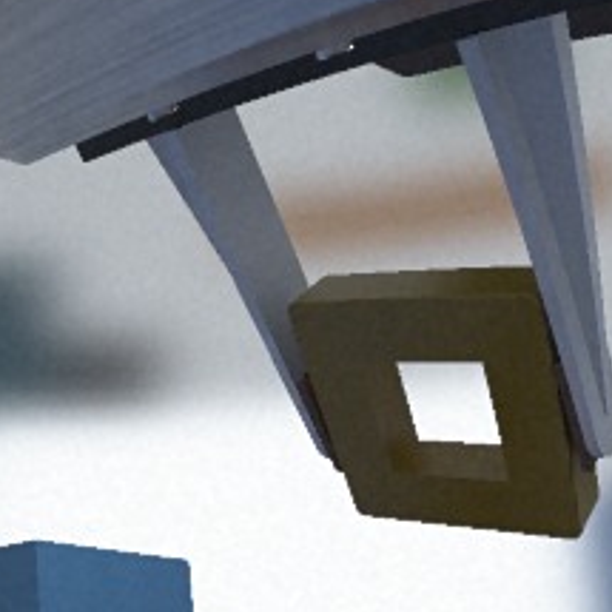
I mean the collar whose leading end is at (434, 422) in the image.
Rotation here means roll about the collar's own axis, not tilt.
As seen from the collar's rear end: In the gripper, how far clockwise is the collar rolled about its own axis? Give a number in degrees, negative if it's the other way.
-4.7
